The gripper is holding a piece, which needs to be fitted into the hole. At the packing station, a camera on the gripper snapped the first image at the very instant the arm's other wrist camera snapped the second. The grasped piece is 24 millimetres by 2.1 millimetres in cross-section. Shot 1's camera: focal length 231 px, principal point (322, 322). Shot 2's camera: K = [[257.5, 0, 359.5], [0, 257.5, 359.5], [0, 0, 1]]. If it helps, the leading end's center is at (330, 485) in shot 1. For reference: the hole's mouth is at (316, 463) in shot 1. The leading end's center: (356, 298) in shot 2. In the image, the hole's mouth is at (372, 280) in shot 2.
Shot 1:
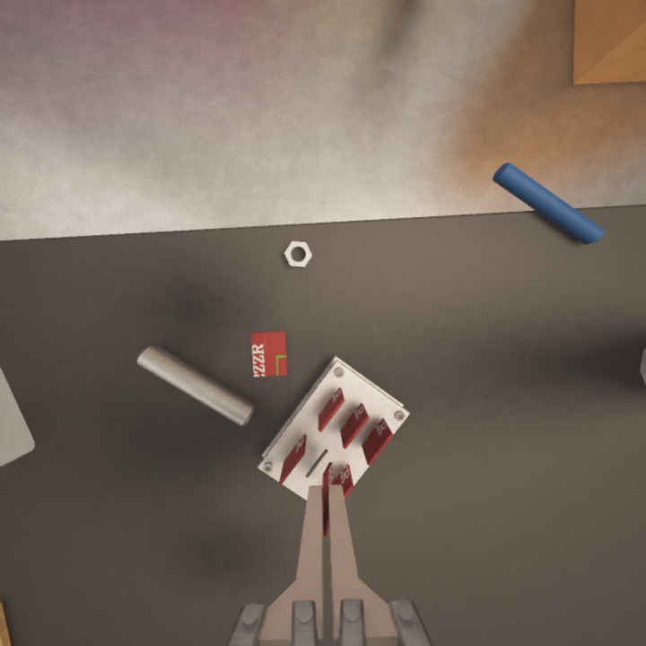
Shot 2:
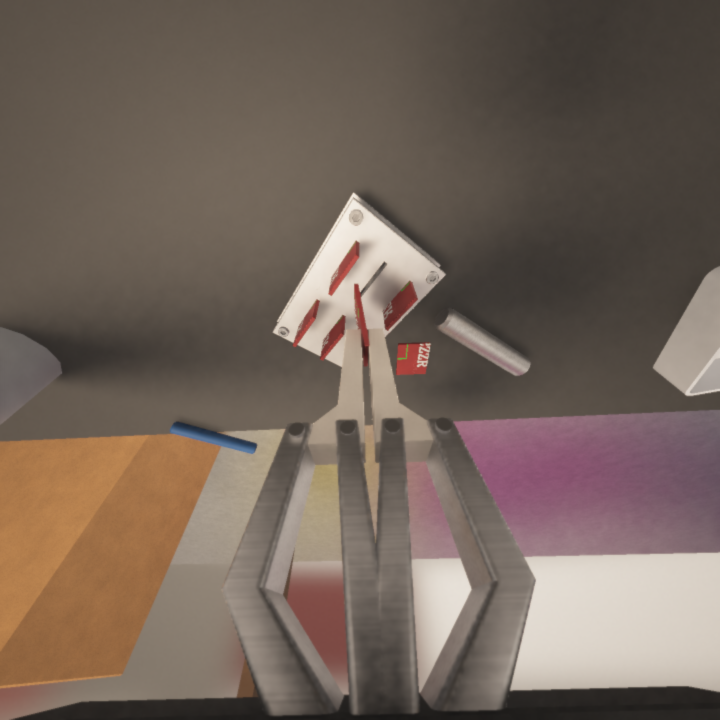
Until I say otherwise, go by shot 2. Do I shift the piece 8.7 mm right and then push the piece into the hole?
Not yet. Swing the piece's back end 7 degrees left and 26 degrees toward the camera, pivoting on its leading end. Roll it 37 degrees clockwise, as seen from its back end. Then make that move, and guide it straight in.
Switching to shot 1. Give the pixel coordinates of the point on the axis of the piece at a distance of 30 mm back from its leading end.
(325, 502)
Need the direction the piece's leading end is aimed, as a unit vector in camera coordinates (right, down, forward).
[0.13, 0.36, 0.92]
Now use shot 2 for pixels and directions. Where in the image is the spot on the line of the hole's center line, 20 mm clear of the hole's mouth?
(373, 297)
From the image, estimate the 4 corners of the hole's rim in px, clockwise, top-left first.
(384, 261), (387, 263), (361, 297), (357, 295)
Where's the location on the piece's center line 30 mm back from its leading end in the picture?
(365, 353)
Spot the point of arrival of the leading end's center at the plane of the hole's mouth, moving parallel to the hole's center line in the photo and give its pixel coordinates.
(356, 281)
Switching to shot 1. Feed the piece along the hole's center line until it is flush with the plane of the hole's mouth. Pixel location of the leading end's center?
(329, 462)
